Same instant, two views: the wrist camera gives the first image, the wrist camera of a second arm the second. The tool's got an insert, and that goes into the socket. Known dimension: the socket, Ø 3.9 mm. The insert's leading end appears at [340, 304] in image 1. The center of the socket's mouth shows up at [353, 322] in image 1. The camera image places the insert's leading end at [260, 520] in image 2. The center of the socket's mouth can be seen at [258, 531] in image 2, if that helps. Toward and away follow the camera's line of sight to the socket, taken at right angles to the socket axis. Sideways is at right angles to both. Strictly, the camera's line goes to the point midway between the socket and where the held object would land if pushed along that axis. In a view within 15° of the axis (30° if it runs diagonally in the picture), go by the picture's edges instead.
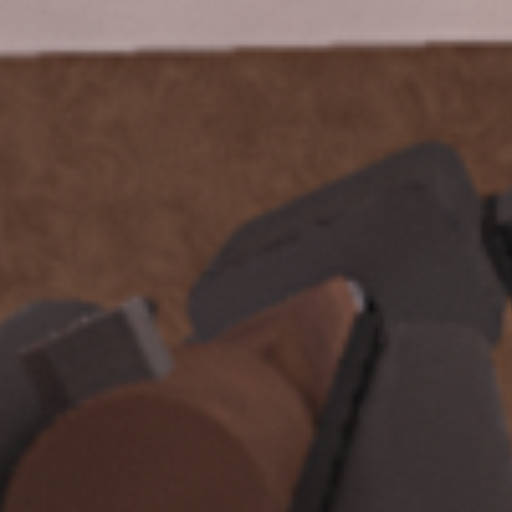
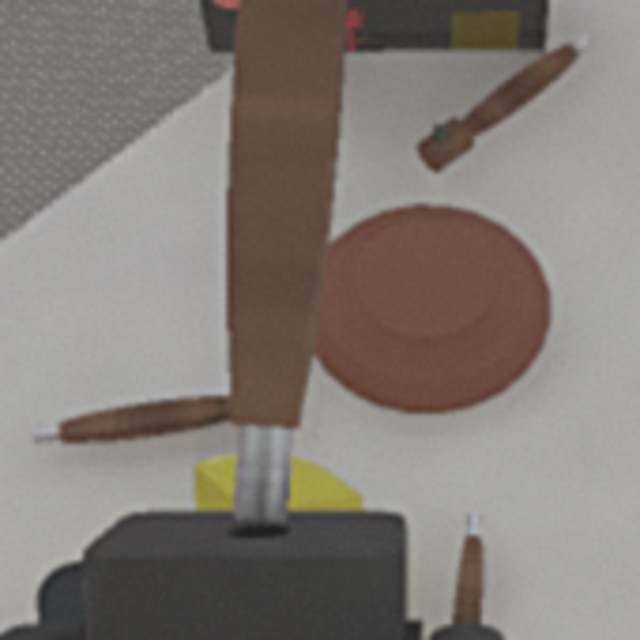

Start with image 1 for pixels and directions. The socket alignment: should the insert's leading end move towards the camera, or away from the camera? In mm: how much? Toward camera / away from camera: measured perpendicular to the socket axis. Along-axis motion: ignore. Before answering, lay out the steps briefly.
Image 1: tip at [340, 304], socket at [353, 322]
Image 2: tip at [260, 520], socket at [258, 531]
Let g be the gap along the axis, d the offset away from image 1's camera, and s the offset to the right in image 1
s ≈ -1.3 mm
In image 1 it looks -0.9 mm out along the axis: 0.31 g + 0.95 d + 0.02 s = -0.9
In image 2 it looks 0.7 mm out along the axis: 0.98 g - 0.12 d - 0.18 s = 0.7
Solving: g = 0.3 mm, d = -1.0 mm
Answer: 1.0 mm away

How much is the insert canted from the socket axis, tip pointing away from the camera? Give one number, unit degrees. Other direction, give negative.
8

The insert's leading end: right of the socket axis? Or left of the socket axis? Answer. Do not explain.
left

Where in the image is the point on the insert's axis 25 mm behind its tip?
[289, 361]

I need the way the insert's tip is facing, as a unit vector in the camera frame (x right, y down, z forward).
[0.01, -0.02, 1.00]

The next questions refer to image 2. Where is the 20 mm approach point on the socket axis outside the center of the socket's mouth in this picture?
[251, 226]

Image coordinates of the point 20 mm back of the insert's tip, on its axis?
[280, 224]

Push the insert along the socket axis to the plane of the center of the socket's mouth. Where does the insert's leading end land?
[260, 526]

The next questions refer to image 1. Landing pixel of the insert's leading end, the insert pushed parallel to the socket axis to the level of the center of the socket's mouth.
[341, 302]

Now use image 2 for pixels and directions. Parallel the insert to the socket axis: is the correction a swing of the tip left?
no

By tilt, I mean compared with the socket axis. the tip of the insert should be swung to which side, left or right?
right
